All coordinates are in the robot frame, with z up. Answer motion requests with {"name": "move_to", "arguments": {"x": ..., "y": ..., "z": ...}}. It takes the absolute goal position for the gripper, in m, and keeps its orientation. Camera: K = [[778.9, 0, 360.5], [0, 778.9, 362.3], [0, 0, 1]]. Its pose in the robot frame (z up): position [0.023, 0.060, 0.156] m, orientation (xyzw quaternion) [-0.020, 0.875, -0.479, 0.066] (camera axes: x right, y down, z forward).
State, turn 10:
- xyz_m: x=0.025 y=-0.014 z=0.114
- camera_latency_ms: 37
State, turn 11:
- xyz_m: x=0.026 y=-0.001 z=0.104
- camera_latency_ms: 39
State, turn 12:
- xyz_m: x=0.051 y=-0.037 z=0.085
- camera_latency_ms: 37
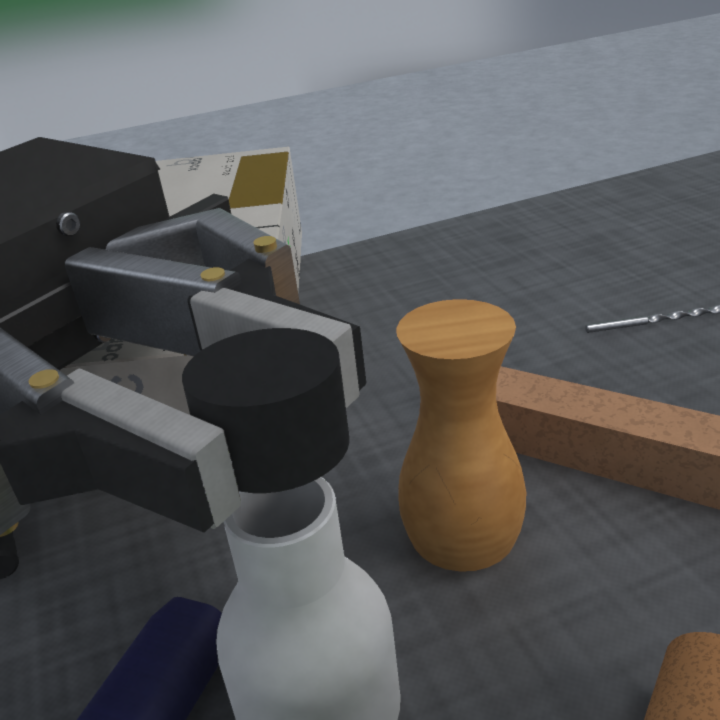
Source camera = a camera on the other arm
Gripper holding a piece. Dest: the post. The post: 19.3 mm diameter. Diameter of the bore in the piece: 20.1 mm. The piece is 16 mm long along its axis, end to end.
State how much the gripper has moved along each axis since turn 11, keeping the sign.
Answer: x=0.025 y=-0.036 z=-0.019
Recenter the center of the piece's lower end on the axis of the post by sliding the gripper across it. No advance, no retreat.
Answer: {"name": "move_to", "arguments": {"x": 0.052, "y": -0.036, "z": 0.085}}
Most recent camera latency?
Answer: 37 ms
